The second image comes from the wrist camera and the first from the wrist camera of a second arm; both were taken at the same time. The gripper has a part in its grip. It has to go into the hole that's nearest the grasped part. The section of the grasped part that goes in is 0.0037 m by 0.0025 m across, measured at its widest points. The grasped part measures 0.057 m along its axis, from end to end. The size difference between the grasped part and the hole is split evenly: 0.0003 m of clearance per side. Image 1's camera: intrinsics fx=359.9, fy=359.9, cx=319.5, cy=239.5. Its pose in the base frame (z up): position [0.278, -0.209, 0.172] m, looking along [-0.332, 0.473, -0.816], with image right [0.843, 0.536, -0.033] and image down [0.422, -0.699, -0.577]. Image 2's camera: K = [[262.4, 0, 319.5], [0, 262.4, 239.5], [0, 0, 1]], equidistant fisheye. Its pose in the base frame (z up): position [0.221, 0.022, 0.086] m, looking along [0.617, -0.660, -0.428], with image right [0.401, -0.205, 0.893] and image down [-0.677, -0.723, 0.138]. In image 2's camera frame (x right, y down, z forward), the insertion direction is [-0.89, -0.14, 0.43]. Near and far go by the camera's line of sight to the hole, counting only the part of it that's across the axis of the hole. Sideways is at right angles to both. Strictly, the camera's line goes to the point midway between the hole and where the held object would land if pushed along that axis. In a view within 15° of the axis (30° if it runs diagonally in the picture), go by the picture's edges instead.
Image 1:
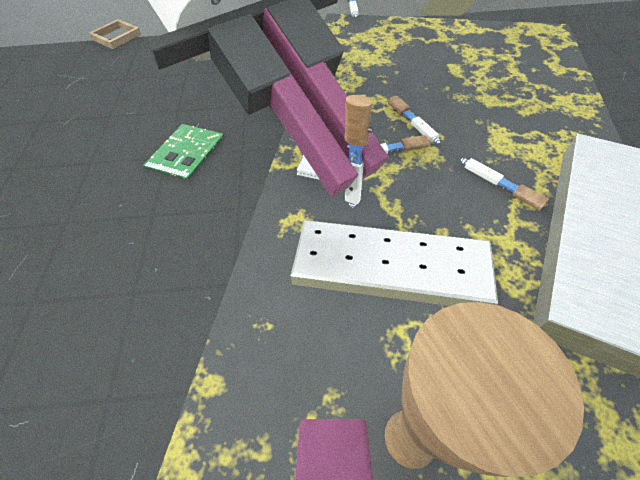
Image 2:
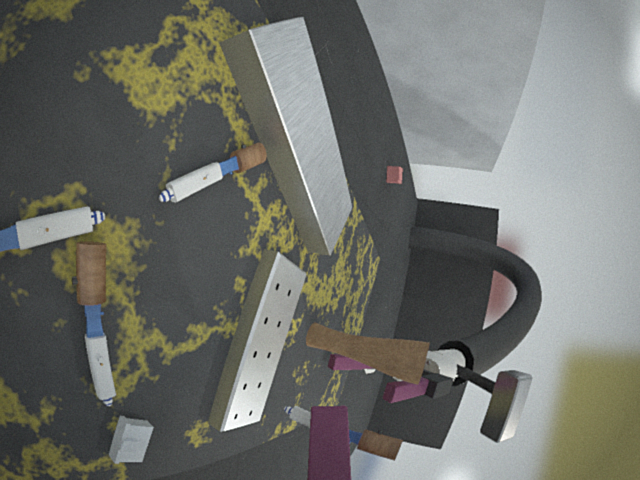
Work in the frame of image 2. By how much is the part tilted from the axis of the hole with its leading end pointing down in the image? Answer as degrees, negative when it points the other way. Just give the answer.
-1
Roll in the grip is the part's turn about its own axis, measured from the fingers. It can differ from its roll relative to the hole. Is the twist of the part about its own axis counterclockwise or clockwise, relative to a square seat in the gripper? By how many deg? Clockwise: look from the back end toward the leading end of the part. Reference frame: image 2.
Unclear from this view: somewhere between 2 degrees counterclockwise and 43 degrees counterclockwise. I'd look again from closer, or from another side.
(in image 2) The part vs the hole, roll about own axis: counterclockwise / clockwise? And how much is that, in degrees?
Hard to tell from this view: somewhere between 38 degrees clockwise and 3 degrees counterclockwise. I'd look again from closer, or from another side.
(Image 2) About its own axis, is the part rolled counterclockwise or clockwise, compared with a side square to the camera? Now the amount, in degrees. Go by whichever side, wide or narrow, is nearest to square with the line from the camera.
Hard to tell from this view: probably between 34 degrees clockwise and 31 degrees counterclockwise. A closer look or another angle would help.
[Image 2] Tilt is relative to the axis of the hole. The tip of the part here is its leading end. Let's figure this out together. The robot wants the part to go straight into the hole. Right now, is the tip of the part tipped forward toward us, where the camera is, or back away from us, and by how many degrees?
Back away from us, 2 degrees.
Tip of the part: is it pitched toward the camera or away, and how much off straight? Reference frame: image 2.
Away, 2°
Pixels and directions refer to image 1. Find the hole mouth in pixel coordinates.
[352, 236]
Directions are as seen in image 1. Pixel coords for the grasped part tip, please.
[352, 206]
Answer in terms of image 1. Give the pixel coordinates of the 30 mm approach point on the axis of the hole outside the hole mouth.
[354, 199]
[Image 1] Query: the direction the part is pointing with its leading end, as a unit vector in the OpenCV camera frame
[0.03, 0.61, 0.79]
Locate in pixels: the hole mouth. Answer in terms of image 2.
[244, 386]
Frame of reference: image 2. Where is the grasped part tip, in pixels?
[285, 408]
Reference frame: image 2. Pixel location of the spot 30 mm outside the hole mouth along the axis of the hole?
[293, 410]
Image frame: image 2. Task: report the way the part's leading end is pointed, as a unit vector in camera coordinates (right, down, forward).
[-0.88, -0.12, 0.46]
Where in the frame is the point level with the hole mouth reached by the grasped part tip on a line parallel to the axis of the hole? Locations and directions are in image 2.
[244, 388]
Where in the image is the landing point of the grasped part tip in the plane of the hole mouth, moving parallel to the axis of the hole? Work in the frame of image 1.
[350, 236]
